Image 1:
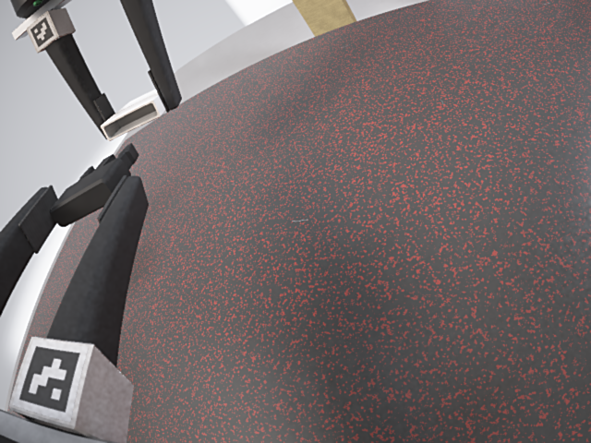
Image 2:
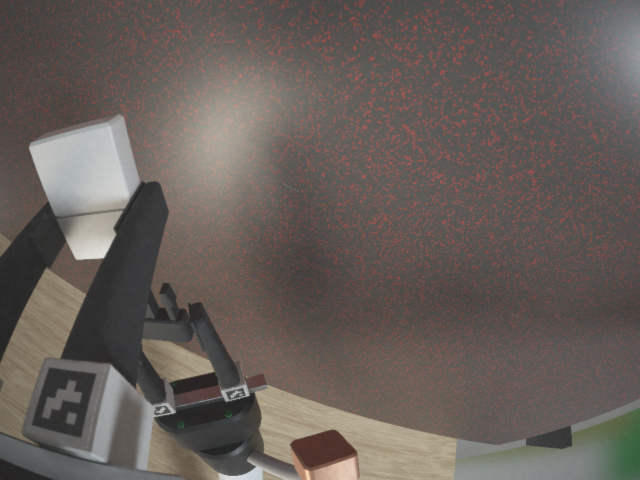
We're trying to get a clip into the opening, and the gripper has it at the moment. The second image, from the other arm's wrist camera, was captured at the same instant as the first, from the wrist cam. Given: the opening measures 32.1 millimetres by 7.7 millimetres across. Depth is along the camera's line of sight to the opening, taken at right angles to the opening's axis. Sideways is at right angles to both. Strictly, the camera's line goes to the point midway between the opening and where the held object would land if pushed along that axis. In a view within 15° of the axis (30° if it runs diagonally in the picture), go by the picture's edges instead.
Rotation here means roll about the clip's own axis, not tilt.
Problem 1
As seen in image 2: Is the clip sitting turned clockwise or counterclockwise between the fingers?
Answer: Clockwise
